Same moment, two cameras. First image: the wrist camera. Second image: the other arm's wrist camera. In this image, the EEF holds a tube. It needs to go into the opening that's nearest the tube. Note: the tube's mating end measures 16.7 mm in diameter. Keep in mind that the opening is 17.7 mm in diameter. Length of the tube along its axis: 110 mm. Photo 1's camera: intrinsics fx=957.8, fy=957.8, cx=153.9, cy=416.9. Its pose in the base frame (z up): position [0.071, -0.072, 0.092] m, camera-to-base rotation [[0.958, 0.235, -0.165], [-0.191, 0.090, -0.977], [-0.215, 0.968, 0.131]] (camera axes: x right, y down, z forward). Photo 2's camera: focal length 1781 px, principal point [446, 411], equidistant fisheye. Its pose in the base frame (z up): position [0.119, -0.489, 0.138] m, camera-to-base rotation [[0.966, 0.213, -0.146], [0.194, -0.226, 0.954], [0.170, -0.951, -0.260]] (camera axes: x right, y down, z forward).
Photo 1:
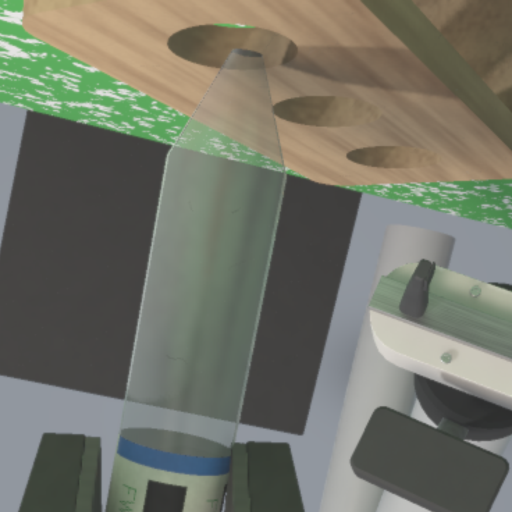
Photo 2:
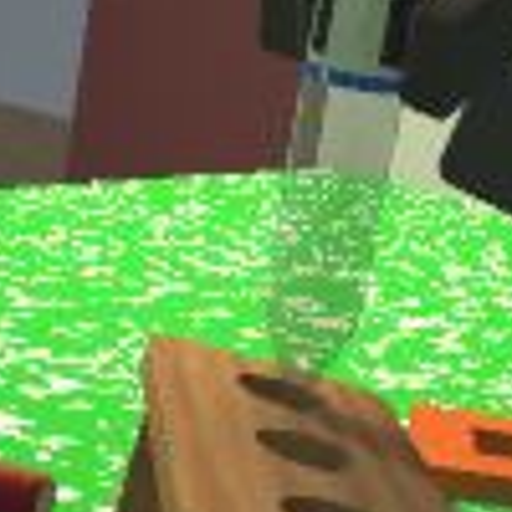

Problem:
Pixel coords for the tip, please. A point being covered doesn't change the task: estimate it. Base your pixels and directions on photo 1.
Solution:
[247, 53]
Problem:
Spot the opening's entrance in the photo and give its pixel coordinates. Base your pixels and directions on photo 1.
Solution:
[232, 48]
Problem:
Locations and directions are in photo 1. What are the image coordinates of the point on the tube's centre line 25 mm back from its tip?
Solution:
[213, 238]
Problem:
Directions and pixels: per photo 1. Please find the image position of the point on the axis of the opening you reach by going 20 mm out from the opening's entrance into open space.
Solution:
[219, 197]
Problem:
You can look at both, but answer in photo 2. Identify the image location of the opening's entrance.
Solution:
[285, 393]
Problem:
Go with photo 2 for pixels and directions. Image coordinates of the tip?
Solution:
[296, 395]
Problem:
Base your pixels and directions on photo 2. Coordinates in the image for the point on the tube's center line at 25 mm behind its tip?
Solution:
[322, 254]
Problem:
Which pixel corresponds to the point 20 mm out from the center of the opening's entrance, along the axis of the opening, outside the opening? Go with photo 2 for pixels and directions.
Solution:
[321, 283]
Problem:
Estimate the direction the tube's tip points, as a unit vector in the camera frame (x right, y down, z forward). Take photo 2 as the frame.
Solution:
[-0.19, 0.93, 0.31]
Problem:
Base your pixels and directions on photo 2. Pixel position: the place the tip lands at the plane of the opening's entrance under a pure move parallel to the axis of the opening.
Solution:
[295, 398]
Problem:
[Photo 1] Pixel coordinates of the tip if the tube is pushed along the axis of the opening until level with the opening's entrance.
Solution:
[247, 49]
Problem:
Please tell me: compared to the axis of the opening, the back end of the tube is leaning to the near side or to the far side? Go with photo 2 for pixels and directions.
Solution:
Near side
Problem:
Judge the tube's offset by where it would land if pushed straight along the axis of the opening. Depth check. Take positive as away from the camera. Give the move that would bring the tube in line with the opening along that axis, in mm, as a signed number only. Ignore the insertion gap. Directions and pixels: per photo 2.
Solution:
+1
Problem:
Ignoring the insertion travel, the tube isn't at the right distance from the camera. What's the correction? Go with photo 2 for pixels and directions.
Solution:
Move it farther from the camera.
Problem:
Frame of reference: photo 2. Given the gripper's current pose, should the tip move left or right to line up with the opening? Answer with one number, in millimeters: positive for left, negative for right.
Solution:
+2
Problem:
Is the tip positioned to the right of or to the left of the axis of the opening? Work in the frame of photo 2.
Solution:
Right
